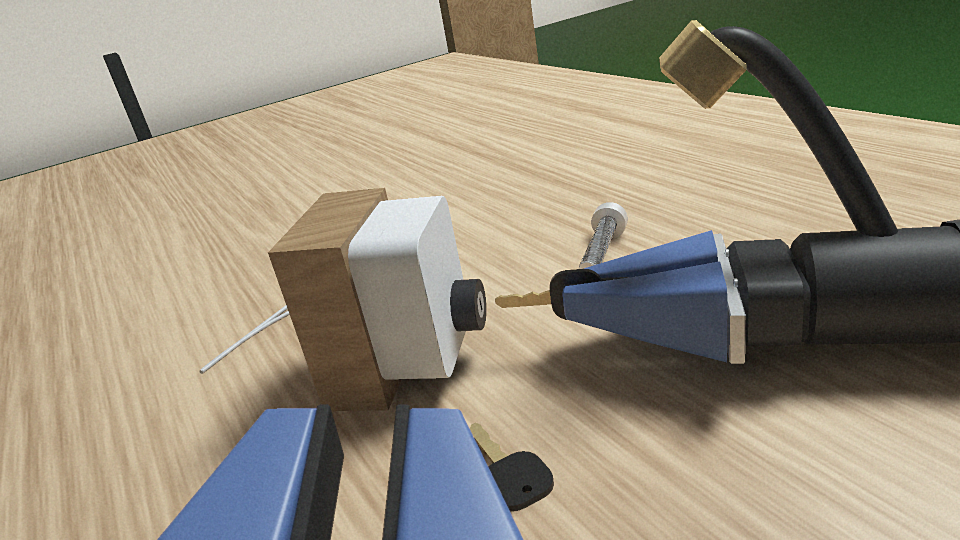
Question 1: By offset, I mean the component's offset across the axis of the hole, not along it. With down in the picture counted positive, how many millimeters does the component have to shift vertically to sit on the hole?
1.4 mm
